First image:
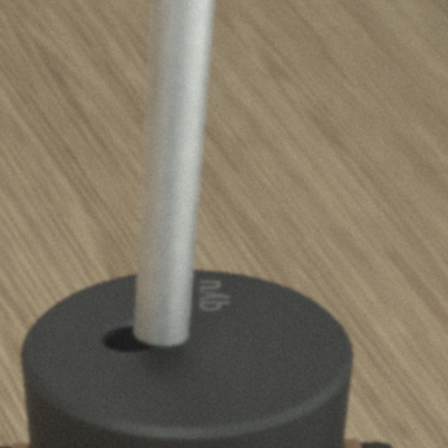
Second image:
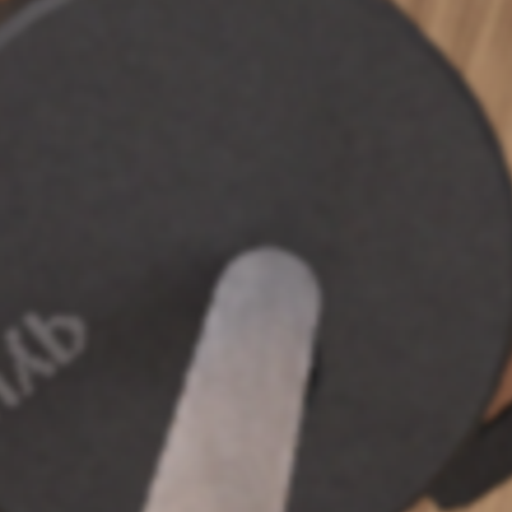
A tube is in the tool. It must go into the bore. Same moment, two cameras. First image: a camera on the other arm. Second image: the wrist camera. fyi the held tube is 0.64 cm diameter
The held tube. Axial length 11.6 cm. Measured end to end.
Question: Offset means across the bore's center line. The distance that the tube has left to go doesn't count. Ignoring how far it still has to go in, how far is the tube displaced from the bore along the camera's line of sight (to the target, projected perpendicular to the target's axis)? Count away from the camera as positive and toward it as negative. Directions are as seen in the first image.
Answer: -3.6 mm

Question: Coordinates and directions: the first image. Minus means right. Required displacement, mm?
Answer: 3.7 mm

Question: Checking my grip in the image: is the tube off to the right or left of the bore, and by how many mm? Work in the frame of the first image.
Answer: Right, 3.7 mm

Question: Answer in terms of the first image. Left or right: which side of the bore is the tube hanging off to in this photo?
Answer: right

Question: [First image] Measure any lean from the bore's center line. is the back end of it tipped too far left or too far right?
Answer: right

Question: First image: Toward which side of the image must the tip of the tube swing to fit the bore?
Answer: Right

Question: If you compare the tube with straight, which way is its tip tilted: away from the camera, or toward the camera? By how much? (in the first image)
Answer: Toward the camera, 5 degrees
